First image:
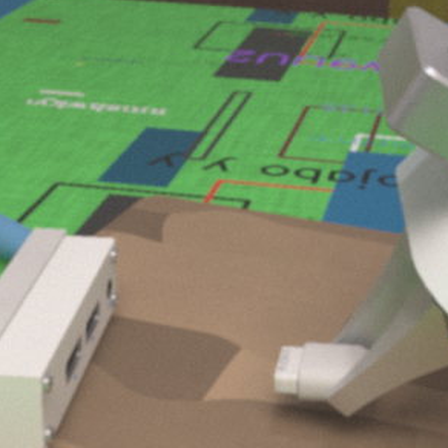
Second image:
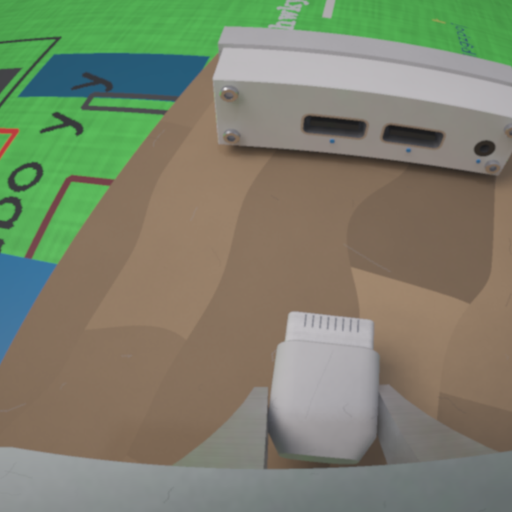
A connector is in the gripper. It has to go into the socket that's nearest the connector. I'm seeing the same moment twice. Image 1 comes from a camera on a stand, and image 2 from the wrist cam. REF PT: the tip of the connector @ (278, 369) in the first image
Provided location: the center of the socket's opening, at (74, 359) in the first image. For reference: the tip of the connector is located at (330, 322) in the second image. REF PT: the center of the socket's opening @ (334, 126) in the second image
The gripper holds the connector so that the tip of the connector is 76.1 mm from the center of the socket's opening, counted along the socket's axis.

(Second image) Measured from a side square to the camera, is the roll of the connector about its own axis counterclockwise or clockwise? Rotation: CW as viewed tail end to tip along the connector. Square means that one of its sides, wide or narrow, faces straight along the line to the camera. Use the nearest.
Clockwise
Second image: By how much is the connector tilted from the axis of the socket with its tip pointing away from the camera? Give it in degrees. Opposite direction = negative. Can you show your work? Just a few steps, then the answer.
Tip at (330, 322)
30 mm back along its center line: (320, 437)
If it were straight, that would be at (326, 438)
The difference has a component of 0.7 px closer to the camera
At about 0.66 px/mm, that's 0.7 / 0.66 = 1.1 mm
Its tail end leans asin(1.1 / 30) = 2° that way, so its tip points farther from the camera
Final answer: 2
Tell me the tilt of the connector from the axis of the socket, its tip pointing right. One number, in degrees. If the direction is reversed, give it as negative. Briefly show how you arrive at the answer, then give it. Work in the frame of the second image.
Tip at (330, 322)
30 mm back along its center line: (320, 437)
If it were straight, that would be at (326, 438)
The difference has a component of 6.3 px left
At about 4.34 px/mm, that's 6.3 / 4.34 = 1.5 mm
Its tail end leans asin(1.5 / 30) = 3° that way, so its tip points right
Final answer: 3
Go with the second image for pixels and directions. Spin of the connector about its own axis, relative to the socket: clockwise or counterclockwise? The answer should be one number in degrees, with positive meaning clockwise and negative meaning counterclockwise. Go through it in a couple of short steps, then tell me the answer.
Across its tip, its midline runs from (288, 317) to (372, 326)
Matched to the socket, that would run from (288, 316) to (372, 327)
So it's rolled about 2° counterclockwise
Final answer: -2
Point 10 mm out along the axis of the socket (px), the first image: (100, 360)
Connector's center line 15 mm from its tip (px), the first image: (319, 371)
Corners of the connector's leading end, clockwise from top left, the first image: (282, 344), (282, 362), (274, 394), (274, 375)
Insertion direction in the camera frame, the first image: [-1.00, -0.05, 0.03]
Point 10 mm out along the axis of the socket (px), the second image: (334, 145)
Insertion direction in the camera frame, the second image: [0.06, -0.87, 0.49]
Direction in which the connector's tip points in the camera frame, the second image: [0.11, -0.85, 0.52]
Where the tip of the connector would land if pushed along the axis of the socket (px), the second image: (333, 124)
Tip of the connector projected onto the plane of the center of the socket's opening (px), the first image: (73, 357)
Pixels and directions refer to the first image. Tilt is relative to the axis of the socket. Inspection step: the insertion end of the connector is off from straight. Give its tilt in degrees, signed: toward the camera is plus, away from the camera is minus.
-3°
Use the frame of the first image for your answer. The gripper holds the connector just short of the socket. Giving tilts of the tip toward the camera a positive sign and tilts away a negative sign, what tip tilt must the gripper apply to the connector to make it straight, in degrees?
+3°
